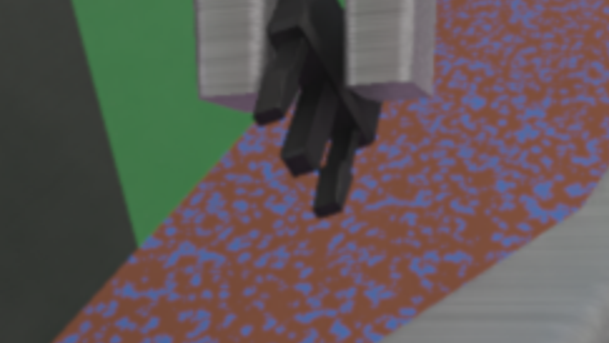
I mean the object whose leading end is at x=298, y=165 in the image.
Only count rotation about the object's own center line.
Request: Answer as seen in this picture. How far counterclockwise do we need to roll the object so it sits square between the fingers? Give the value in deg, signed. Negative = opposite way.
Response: -16
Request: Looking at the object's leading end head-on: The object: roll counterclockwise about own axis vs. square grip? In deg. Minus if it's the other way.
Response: 16
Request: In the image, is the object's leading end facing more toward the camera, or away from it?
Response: toward
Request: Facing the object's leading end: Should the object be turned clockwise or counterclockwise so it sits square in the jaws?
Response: clockwise
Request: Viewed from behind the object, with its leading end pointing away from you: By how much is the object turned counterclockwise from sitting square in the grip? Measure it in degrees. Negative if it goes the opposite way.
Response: -16
